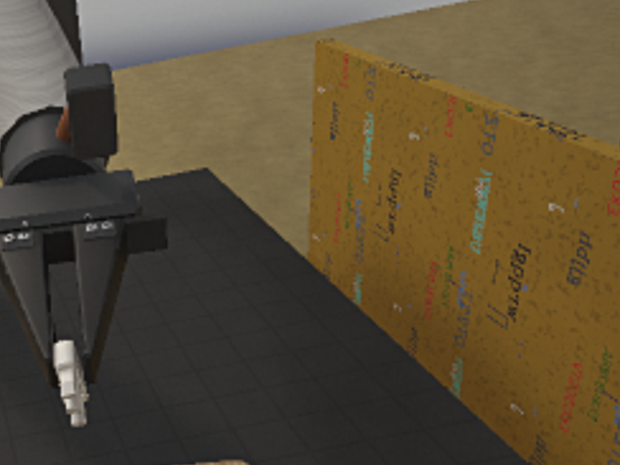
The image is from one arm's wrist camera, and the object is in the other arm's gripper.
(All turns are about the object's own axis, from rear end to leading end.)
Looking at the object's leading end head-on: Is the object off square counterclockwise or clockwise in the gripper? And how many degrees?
10 deg counterclockwise
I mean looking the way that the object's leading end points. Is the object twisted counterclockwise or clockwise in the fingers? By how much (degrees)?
10 deg clockwise
